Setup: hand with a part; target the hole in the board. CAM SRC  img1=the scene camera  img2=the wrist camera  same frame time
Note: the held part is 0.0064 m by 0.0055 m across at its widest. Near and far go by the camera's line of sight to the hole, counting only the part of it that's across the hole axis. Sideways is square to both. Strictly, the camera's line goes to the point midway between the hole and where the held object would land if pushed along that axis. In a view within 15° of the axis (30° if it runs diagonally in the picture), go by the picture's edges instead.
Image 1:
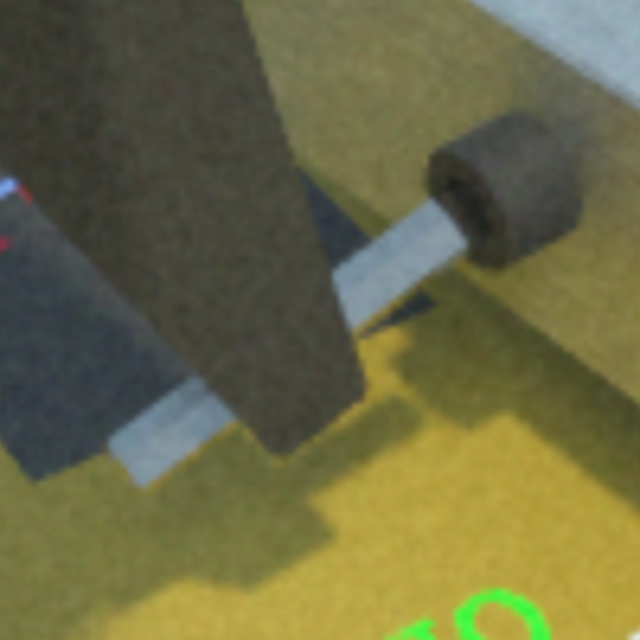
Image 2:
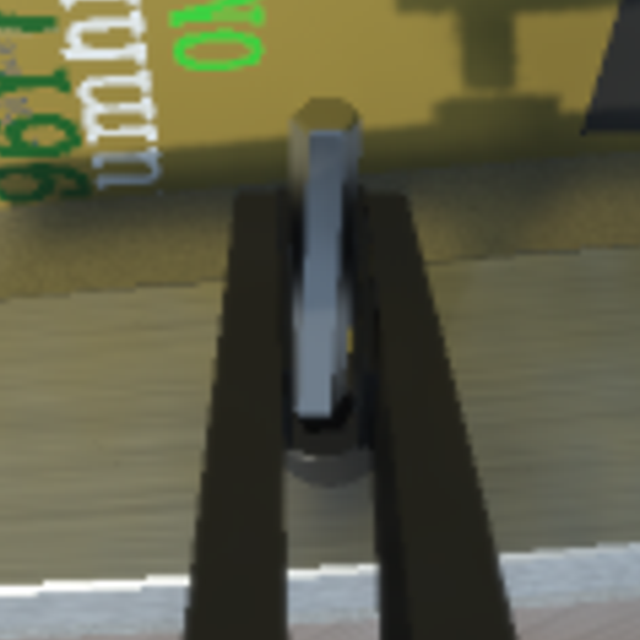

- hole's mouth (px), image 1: (466, 211)
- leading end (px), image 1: (453, 223)
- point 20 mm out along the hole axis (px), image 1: (296, 303)
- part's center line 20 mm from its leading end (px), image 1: (281, 352)
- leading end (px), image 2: (313, 397)
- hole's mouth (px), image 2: (323, 402)
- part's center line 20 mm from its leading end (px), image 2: (319, 259)
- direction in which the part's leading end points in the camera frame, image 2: [0.00, 0.71, 0.70]
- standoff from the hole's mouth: 2.3 mm
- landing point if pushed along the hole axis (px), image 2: (315, 405)
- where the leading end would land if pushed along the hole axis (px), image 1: (472, 213)
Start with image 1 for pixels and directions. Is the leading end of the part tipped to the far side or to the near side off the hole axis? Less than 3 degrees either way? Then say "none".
near side
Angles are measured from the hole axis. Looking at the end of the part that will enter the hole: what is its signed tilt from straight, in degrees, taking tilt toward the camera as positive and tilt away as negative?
20°
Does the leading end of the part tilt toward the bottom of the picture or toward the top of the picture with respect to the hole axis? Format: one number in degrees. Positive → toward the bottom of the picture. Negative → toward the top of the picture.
-8
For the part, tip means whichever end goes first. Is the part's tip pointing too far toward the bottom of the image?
No
